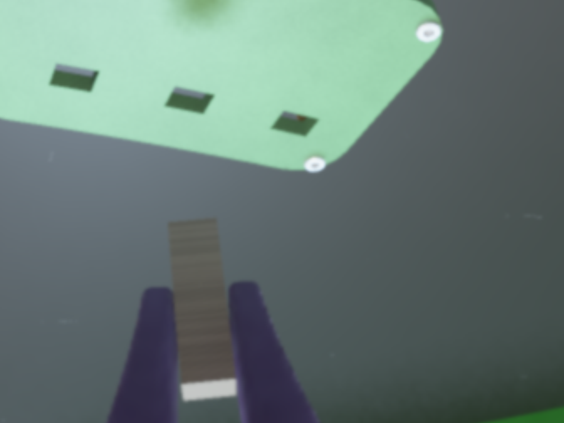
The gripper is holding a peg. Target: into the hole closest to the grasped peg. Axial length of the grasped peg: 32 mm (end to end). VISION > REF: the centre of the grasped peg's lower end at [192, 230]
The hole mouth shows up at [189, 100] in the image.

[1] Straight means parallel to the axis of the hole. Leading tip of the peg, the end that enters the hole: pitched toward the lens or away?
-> Away
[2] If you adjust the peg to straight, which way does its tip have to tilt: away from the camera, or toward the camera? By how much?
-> Toward the camera, 3 degrees
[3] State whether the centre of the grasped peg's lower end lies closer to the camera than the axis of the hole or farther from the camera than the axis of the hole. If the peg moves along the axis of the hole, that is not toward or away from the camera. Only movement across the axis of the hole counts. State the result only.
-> Closer
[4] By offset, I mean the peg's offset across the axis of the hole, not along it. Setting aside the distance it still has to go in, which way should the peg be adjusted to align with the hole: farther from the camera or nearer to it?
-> Farther
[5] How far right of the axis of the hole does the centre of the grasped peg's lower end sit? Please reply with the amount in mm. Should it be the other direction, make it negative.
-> -0.7
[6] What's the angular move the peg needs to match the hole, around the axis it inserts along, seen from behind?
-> 23 degrees clockwise
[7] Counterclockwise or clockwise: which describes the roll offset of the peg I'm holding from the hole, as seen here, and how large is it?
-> Counterclockwise, 23°.
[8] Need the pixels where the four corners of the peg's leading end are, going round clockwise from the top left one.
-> [167, 222], [216, 217], [217, 238], [169, 242]
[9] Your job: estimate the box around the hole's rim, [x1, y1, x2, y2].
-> [163, 86, 215, 114]
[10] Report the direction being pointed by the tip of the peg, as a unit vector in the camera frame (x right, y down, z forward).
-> [-0.13, -0.89, 0.45]
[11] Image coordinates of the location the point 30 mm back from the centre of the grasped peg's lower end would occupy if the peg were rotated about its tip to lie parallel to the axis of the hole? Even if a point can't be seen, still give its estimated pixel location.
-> [202, 382]
